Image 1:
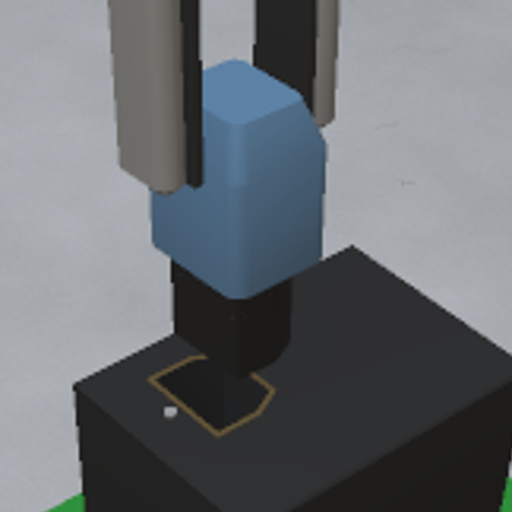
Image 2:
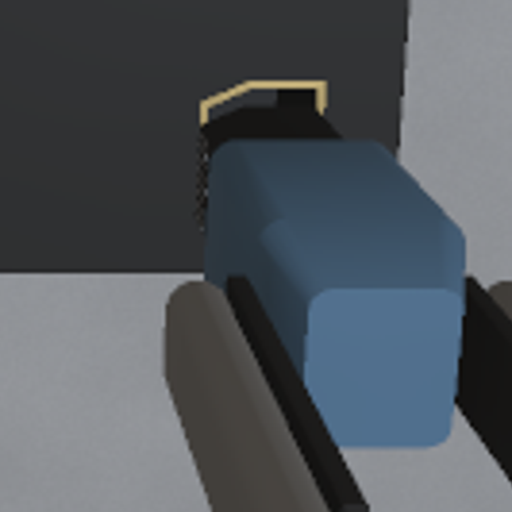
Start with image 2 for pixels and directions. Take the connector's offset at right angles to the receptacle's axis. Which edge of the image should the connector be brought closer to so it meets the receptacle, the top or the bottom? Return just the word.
bottom
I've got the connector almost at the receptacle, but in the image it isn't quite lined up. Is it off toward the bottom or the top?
top
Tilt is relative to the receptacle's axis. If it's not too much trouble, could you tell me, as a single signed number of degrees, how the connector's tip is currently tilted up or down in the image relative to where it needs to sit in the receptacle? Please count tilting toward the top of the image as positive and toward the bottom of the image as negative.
+2°
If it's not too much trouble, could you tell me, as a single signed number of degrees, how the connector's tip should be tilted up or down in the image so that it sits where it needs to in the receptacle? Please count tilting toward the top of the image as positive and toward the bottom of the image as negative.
-2°
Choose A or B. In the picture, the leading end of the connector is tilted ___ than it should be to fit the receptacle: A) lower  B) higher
B
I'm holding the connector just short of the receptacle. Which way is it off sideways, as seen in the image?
Left.
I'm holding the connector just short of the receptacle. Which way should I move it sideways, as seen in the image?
Right.
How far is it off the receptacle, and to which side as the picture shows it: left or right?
2.9 mm to the left
